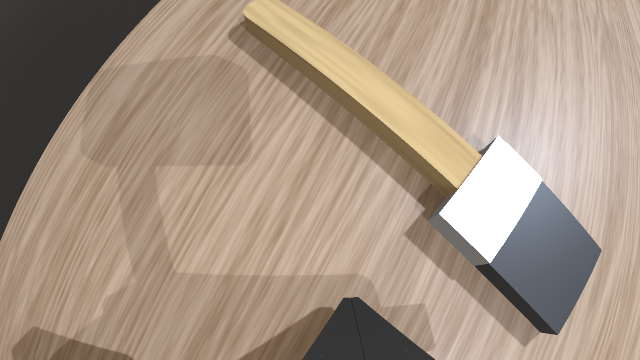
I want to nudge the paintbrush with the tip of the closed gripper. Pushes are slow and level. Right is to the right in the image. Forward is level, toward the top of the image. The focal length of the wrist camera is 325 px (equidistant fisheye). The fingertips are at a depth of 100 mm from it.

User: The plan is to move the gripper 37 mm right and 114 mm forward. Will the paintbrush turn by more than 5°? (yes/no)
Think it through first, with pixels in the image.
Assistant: The push goes from (350, 302) to (420, 32).
In the image, it goes mostly up.
The center of mass is at (452, 165).
The push's line passes left of the center of mass.
Pushing up, left of the center of mass, turns it clockwise.
Answer: yes

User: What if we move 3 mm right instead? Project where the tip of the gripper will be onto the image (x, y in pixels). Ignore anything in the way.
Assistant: (358, 302)

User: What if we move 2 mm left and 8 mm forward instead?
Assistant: (343, 278)
